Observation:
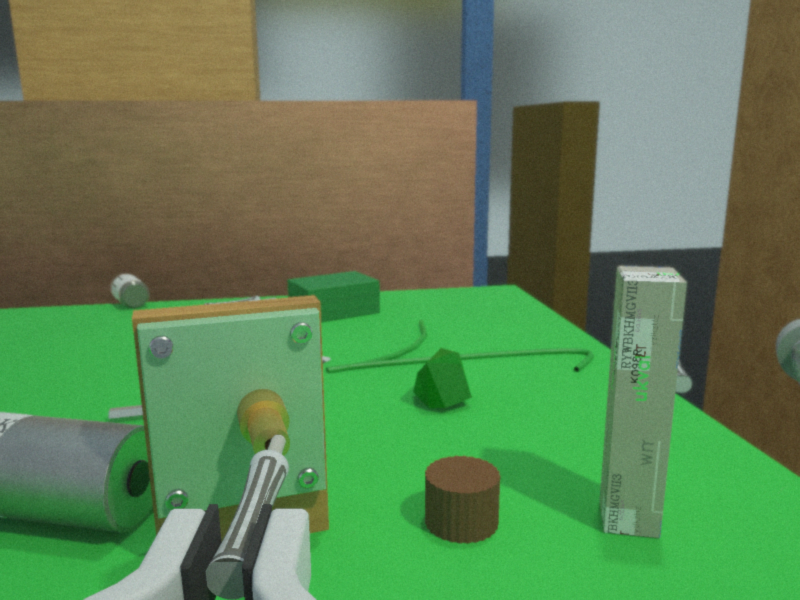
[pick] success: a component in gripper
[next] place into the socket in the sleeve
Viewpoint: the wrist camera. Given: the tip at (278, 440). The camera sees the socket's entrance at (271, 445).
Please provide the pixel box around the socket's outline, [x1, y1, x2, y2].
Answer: [264, 438, 279, 452]

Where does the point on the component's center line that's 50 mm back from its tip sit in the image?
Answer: (230, 577)

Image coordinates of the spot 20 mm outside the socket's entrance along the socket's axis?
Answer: (283, 483)

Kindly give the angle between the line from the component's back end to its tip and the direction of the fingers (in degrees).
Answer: 0°

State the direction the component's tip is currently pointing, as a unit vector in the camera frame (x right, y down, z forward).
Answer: [0.00, -0.29, 0.96]

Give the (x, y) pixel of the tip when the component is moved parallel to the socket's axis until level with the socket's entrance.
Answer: (278, 439)

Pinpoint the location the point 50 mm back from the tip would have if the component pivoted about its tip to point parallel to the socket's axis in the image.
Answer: (318, 557)

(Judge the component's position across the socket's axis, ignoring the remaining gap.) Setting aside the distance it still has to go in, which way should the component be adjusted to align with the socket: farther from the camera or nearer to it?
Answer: Farther

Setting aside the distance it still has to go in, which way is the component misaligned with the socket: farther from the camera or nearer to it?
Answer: Nearer

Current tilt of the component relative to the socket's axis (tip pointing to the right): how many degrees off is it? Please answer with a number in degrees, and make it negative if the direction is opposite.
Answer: 18

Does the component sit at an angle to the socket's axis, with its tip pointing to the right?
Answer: yes

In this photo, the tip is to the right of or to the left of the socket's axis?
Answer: right

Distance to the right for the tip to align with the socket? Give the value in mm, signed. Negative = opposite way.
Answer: -2
